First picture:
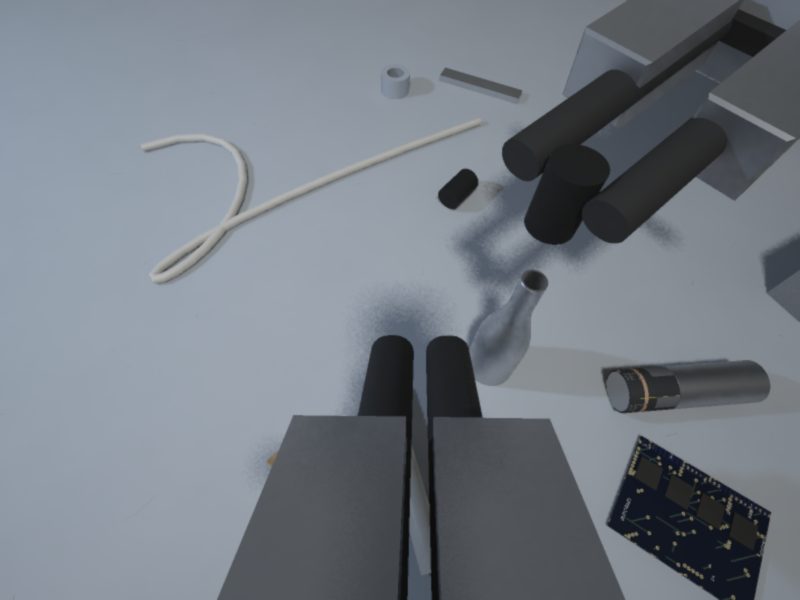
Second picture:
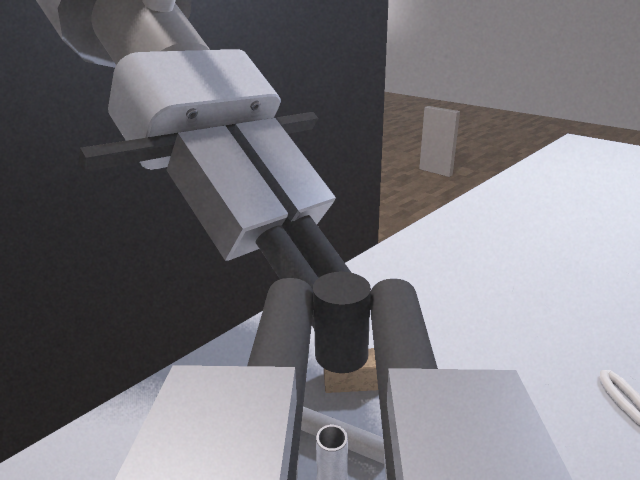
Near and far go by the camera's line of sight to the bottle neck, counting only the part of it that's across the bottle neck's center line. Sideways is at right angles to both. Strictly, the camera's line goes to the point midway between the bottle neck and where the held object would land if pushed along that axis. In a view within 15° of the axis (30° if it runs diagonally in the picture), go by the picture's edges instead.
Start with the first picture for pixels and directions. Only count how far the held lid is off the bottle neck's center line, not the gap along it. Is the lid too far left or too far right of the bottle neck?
left

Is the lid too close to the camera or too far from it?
Too close

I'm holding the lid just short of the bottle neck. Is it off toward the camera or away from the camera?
It's off toward the camera.

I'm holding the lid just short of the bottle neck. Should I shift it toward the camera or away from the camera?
I should shift it away from the camera.
